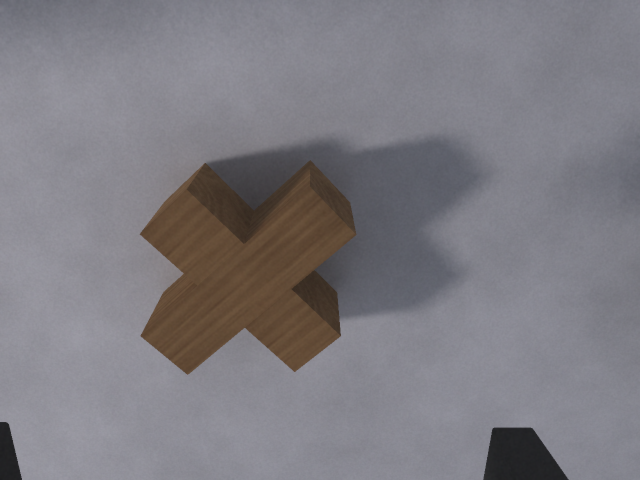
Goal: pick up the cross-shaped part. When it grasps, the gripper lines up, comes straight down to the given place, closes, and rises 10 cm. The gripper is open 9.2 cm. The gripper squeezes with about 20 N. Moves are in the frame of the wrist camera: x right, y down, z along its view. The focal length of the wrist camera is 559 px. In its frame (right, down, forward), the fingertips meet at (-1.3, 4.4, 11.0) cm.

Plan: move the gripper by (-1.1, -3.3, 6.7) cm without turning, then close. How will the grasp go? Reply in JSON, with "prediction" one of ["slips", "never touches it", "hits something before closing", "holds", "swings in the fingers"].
{"prediction": "holds"}

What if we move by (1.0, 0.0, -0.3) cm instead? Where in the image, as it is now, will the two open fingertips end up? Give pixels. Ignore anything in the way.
(59, 469) and (541, 473)

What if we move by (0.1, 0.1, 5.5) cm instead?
(123, 391) and (436, 395)

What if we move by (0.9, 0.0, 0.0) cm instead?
(65, 462) and (532, 466)
